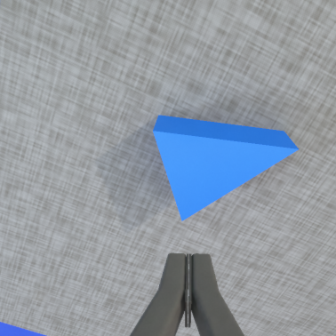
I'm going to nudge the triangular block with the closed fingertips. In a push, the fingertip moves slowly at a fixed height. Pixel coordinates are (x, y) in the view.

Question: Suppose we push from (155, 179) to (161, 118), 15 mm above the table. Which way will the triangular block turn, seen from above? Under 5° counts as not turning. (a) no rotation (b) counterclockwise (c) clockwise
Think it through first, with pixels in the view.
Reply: In the view, it goes mostly up.
The center of mass is at (209, 158).
The push's line passes left of the center of mass.
Pushing up, left of the center of mass, turns it clockwise.
Answer: c
